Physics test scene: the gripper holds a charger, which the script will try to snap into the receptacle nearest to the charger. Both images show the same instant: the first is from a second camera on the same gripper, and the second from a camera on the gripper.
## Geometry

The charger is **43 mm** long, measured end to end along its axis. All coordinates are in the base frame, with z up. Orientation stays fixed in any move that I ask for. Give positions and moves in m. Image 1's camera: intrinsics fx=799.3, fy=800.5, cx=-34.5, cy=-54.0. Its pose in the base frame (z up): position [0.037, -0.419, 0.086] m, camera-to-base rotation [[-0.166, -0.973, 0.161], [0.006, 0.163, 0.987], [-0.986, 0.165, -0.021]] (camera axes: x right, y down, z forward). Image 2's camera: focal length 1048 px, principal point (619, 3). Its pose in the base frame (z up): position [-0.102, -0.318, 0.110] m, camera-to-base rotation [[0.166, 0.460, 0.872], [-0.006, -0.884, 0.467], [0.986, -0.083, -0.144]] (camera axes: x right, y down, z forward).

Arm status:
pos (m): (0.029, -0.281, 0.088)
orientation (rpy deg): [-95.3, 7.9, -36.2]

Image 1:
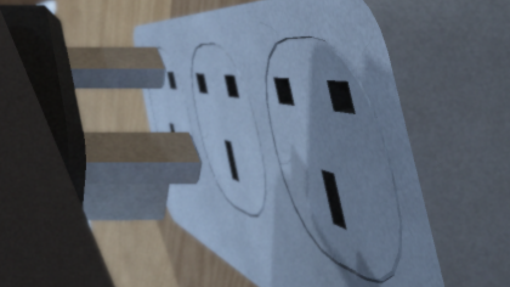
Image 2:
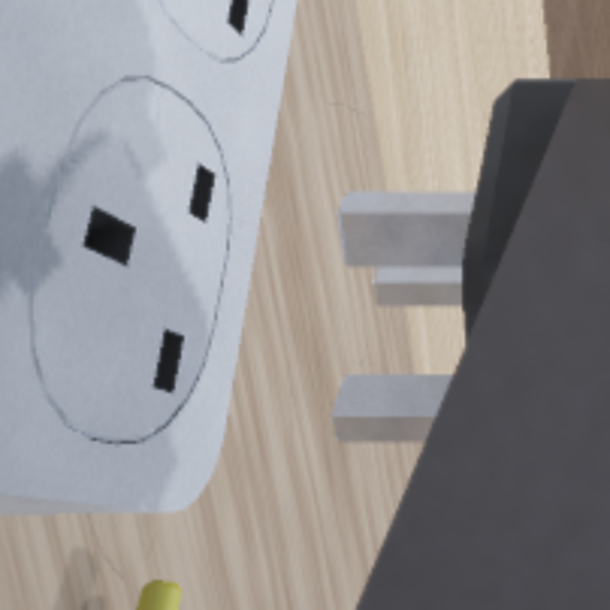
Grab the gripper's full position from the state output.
(0.029, -0.281, 0.088)
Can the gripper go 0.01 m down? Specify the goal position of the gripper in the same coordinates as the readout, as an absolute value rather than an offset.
(0.029, -0.281, 0.078)
